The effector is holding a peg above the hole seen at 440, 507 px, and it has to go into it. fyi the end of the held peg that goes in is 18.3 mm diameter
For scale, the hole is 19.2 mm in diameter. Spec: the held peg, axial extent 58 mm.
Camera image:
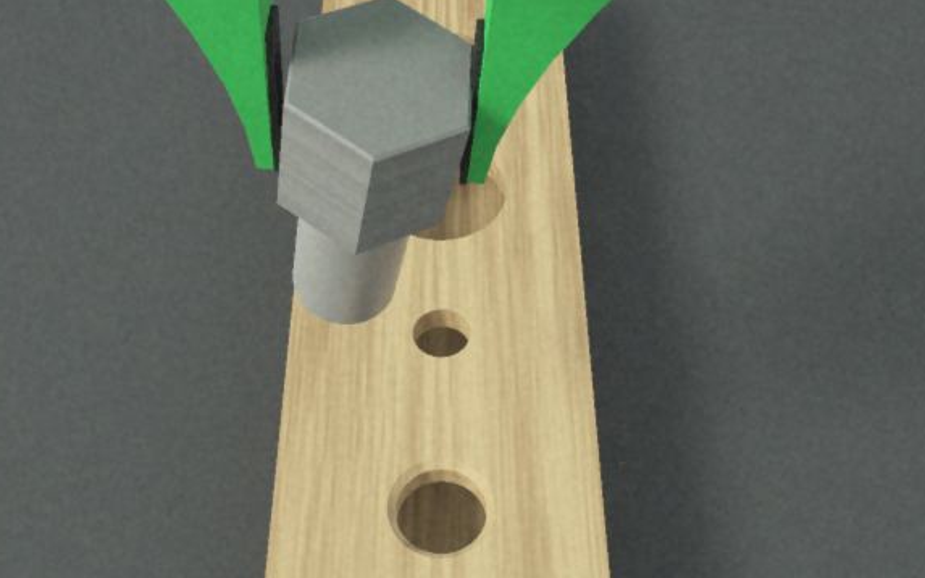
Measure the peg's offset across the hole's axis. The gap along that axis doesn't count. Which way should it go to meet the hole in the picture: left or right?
Right
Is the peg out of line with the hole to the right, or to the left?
left
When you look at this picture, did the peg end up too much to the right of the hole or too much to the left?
left
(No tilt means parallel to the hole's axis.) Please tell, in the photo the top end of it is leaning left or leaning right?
right
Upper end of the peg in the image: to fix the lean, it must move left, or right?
left
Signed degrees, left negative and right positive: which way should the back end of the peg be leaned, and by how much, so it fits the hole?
-9°
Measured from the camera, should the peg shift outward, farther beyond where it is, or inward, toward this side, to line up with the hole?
Inward
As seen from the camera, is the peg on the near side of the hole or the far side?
far
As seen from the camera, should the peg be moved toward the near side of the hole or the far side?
near
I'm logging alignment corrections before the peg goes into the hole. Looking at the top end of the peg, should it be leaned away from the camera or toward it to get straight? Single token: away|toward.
away
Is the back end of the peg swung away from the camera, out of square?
No
